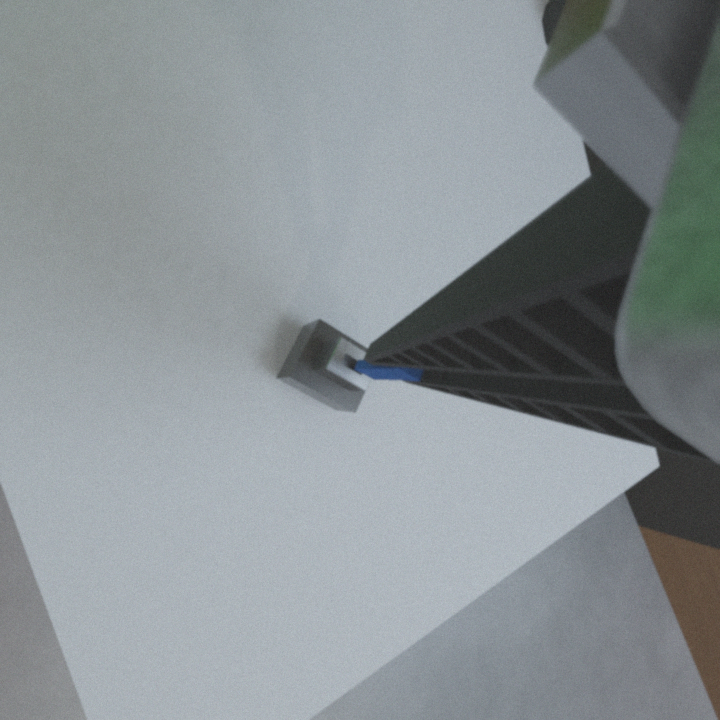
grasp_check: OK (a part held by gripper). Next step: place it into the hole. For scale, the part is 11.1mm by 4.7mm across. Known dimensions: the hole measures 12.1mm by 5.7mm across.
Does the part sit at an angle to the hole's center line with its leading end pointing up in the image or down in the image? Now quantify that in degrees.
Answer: Up, 2 degrees

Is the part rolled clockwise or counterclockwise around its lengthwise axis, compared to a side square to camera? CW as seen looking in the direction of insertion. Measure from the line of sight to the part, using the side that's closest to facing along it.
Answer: Clockwise

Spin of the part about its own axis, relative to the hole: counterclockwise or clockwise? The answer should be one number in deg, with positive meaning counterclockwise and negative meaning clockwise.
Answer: 3

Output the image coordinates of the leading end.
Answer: (366,369)

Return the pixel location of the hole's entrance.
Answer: (353,364)

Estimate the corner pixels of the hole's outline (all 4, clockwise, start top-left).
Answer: (345,353), (366,365), (361,375), (340,363)

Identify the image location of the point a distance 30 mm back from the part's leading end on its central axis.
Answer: (405,369)

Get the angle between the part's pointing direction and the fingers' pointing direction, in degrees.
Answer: 5 degrees

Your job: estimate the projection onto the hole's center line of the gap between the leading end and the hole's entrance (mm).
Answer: 11.7 mm

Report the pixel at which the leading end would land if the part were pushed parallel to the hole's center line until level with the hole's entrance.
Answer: (354,370)

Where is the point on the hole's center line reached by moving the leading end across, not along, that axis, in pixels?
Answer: (364,363)
